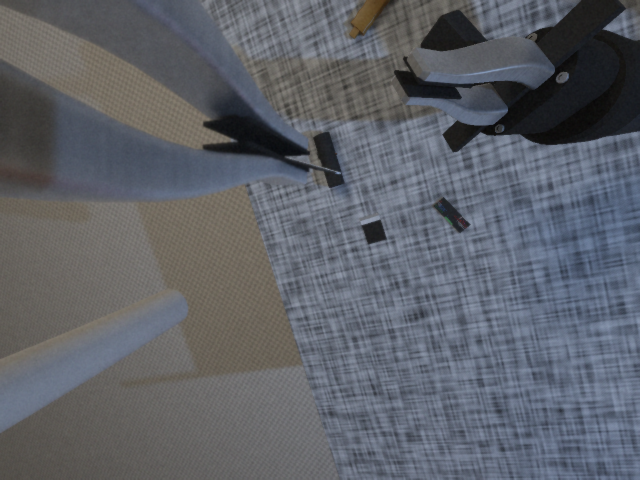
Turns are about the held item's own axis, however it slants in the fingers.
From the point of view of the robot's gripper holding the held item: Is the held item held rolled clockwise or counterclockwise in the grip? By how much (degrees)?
clockwise, 16°

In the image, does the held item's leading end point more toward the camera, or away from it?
away
